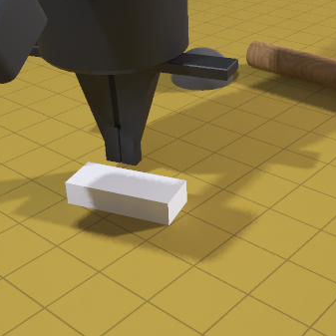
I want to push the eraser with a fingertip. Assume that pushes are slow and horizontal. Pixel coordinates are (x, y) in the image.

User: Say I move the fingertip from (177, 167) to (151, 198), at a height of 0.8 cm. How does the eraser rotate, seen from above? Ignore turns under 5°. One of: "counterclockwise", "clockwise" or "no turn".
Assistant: clockwise
